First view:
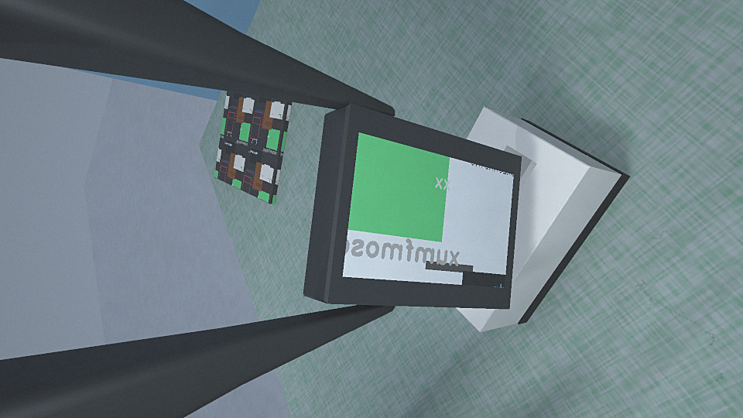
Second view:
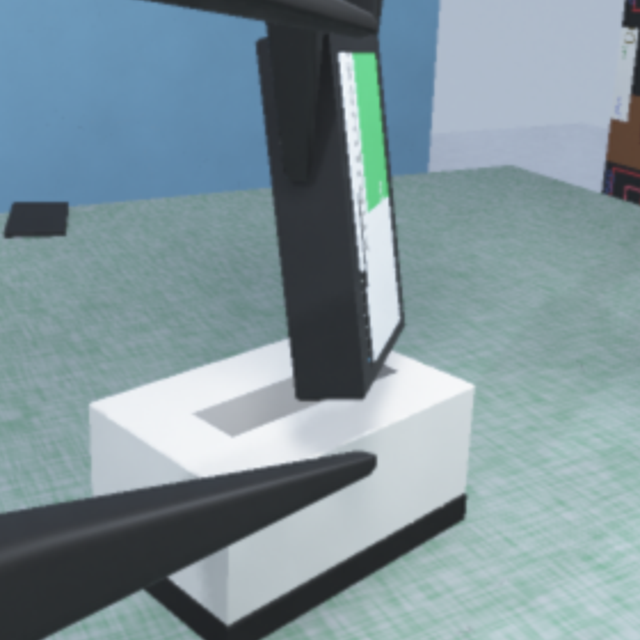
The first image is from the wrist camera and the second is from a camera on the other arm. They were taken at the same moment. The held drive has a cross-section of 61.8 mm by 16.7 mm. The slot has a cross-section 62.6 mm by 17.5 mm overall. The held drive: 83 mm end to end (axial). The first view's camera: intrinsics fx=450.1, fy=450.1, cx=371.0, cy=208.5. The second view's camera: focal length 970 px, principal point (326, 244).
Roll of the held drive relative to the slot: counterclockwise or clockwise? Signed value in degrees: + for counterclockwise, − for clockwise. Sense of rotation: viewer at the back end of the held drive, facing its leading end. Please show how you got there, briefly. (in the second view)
Across its leading end, its midline runs from (329, 362) to (384, 360)
Matched to the slot, that would run from (337, 357) to (377, 365)
So it's rolled about 33° counterclockwise
Final answer: +33

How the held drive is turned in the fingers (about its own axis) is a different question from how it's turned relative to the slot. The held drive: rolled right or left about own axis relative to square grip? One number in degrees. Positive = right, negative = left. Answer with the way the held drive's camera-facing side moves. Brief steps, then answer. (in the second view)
Across its leading end, its midline runs from (329, 362) to (384, 360)
Square in the fingers, that would run from (329, 362) to (384, 361)
So it's rolled about 1° right
Final answer: +1

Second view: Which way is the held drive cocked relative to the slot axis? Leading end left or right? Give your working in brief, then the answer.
Leading end at (356, 361)
50 mm back along its center line: (337, 171)
If it were straight, that would be at (365, 174)
The difference has a component of 28.1 px left
At about 4.0 px/mm, that's 28.1 / 4.0 = 7.0 mm
Its back end leans asin(7.0 / 50) = 8° that way, so its leading end points right
Final answer: Right

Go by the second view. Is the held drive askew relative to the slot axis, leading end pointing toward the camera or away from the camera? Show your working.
If it were straight, the held drive would be seen about 66° from end-on
It's seen about 74° from end-on
Its back end leans 74 - 66 = 8° away from the camera, so its leading end points toward the camera
Final answer: Toward

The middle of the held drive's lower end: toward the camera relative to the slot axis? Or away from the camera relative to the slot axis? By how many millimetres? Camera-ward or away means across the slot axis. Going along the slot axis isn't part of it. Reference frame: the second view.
11.6 mm toward

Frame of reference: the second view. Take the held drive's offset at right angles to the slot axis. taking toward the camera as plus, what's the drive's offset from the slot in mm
+11.6 mm

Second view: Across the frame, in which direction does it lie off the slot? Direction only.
right

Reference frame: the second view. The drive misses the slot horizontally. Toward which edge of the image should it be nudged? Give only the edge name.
left
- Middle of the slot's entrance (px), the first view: (486, 212)
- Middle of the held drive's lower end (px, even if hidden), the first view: (501, 231)
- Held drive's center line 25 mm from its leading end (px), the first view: (457, 224)
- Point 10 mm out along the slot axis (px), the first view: (474, 212)
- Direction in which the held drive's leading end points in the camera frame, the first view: [0.83, 0.14, 0.54]
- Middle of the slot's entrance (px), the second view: (300, 391)
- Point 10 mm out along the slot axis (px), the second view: (302, 357)
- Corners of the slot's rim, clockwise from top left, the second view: (190, 413), (357, 352), (399, 371), (232, 438)
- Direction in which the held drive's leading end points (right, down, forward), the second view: [0.10, 0.98, 0.16]
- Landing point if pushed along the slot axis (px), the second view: (354, 412)
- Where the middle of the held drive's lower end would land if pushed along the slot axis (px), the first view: (519, 231)
